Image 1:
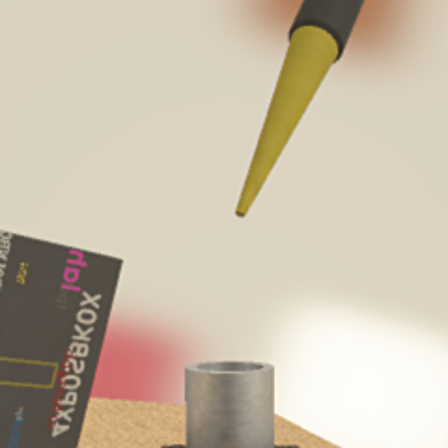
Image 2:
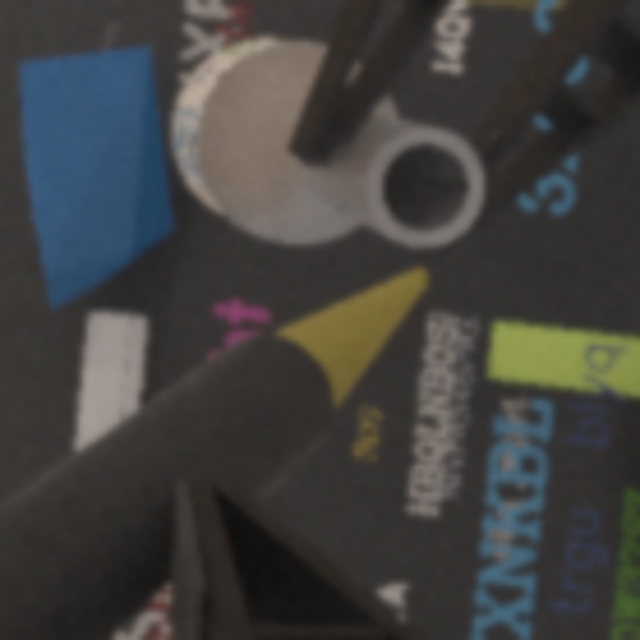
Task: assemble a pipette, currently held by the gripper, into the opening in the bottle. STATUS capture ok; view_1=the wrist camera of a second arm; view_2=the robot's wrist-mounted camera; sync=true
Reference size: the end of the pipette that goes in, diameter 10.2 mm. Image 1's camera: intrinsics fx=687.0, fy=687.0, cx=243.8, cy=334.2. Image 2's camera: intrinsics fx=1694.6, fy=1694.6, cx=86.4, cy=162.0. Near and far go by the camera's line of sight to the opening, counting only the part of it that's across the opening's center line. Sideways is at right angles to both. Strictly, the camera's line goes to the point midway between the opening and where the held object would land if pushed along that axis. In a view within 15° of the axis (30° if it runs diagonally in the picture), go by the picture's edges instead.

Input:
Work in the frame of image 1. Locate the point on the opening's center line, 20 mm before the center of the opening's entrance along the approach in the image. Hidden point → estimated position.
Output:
(229, 249)

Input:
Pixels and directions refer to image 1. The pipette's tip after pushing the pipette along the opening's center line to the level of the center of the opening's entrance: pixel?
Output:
(239, 358)

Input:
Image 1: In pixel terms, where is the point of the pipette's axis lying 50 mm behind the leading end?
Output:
(324, 22)

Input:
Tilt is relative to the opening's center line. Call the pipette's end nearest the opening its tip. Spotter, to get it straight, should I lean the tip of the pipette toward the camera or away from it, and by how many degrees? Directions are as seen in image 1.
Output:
Away from the camera, 27°

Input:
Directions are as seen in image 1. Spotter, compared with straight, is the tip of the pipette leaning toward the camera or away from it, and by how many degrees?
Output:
Toward the camera, 27°

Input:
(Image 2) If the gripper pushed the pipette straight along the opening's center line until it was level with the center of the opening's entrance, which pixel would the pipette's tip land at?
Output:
(362, 246)

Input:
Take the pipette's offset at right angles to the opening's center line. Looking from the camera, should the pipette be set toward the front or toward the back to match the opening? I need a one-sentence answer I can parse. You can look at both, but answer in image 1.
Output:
It should be set toward the front.

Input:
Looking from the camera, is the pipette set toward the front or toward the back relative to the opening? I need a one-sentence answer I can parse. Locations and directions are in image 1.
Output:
It is set toward the back.

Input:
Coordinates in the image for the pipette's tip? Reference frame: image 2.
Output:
(420, 277)

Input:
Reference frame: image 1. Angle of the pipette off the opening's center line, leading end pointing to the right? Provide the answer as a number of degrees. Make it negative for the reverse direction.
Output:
-21

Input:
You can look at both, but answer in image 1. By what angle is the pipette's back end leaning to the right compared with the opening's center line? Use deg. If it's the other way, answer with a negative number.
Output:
+21

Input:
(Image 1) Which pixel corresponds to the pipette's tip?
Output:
(239, 214)

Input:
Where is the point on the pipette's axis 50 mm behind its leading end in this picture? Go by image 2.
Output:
(245, 418)

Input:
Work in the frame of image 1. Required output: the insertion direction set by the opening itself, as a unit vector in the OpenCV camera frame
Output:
[0.00, 1.00, 0.10]

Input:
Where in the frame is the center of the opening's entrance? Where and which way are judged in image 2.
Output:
(425, 187)

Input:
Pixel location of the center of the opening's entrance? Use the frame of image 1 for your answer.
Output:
(229, 366)

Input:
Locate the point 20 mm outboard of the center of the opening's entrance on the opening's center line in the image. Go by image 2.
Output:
(472, 204)

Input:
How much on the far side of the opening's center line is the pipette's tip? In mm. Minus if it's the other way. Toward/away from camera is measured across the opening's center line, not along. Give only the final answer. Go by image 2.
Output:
-4.4

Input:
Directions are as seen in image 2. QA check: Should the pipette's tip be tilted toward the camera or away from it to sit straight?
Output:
The tip should be tilted 28° toward the camera.
